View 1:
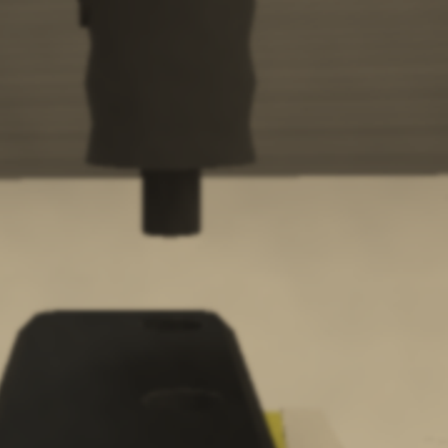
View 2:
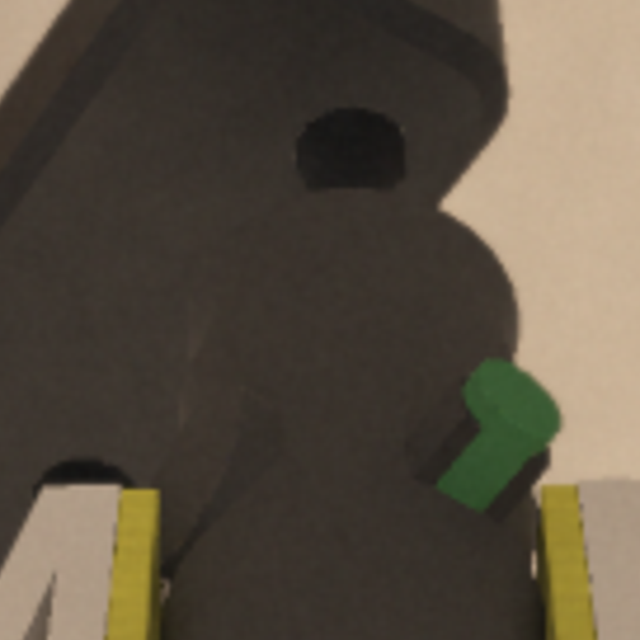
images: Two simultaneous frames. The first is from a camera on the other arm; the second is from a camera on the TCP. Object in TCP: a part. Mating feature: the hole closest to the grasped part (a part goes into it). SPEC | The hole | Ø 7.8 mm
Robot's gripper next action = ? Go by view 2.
It's lined up and straight, so slide it straight in.
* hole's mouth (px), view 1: (171, 324)
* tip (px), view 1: (171, 233)
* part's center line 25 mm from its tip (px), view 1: (169, 25)
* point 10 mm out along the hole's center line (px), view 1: (171, 242)
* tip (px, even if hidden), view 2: (352, 248)
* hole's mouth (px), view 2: (351, 156)
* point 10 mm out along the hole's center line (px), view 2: (352, 238)
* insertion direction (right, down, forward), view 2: [0.01, -0.47, 0.88]
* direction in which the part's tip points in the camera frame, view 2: [0.02, -0.47, 0.88]
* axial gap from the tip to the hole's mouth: 11.2 mm
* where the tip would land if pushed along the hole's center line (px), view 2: (351, 156)
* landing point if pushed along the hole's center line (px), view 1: (171, 324)
